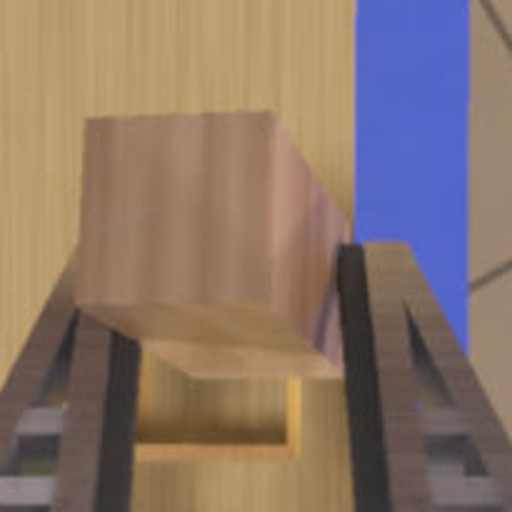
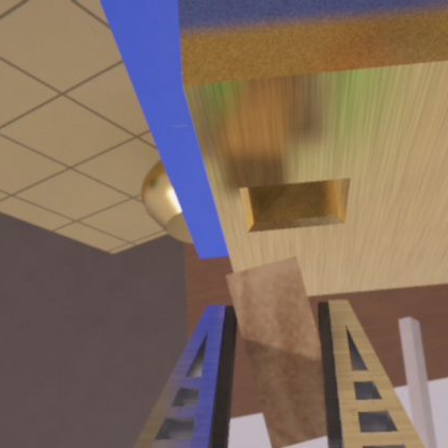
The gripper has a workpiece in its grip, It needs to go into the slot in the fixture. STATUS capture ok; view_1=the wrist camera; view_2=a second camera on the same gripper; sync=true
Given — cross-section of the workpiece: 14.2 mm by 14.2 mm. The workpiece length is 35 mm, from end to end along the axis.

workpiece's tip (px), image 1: (272, 302)
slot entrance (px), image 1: (195, 355)
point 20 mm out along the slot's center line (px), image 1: (176, 367)
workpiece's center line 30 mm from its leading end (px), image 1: (190, 223)
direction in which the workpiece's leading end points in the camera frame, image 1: [0.22, 0.21, 0.95]
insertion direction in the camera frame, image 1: [0.06, -0.01, 1.00]
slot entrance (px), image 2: (295, 207)
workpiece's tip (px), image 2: (261, 270)
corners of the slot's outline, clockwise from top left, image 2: (247, 191), (342, 182), (338, 221), (254, 229)
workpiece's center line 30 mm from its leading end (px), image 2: (300, 413)
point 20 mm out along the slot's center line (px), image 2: (305, 301)
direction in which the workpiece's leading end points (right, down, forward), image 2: [-0.26, -0.96, 0.07]
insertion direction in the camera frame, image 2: [-0.08, -0.96, 0.28]
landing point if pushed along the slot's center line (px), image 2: (257, 222)
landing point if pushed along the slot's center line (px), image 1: (276, 300)
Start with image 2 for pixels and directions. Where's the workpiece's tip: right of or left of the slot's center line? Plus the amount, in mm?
left, 8.0 mm
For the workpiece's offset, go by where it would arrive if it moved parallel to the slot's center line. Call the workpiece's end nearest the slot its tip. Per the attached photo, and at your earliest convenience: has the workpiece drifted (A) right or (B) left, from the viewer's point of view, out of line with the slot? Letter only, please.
B
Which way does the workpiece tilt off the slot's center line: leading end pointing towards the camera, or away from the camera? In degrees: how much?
towards, 12.5°
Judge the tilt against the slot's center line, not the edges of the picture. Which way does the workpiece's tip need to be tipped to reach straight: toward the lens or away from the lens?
Away from the lens, by 12.5°.
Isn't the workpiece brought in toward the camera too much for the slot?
No
